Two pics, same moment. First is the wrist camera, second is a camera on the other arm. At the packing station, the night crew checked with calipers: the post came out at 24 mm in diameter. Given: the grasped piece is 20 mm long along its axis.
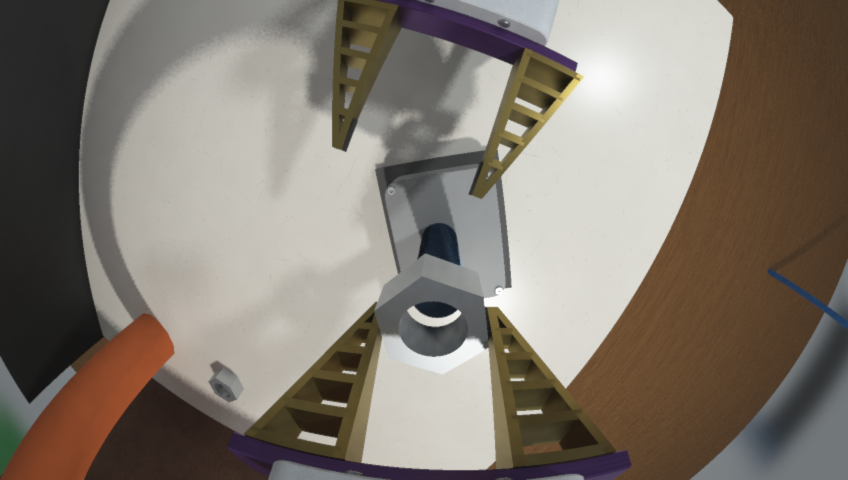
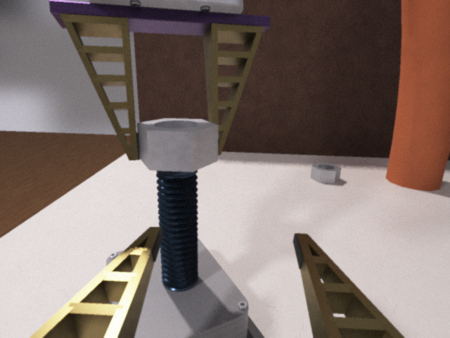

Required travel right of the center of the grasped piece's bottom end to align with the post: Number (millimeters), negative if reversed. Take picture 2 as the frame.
-1
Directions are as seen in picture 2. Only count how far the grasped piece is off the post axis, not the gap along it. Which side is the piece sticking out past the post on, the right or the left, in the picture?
right
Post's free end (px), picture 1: [437, 297]
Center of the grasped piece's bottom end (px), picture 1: [434, 302]
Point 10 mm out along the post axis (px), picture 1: [436, 309]
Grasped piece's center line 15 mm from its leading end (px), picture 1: [433, 322]
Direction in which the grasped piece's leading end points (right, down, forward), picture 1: [0.04, -0.32, 0.95]
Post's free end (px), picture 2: [176, 169]
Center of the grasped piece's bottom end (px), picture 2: [178, 160]
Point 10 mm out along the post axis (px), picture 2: [176, 152]
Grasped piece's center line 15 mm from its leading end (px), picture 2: [177, 134]
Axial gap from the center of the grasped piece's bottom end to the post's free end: 5 mm
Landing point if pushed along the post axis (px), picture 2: [178, 169]
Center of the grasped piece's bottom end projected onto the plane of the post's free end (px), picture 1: [435, 295]
